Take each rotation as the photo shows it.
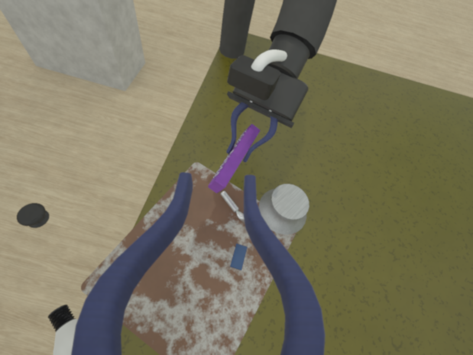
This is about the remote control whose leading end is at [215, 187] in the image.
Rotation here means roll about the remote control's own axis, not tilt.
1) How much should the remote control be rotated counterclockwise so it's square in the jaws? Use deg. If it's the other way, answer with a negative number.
18
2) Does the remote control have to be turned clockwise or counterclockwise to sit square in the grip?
Counterclockwise
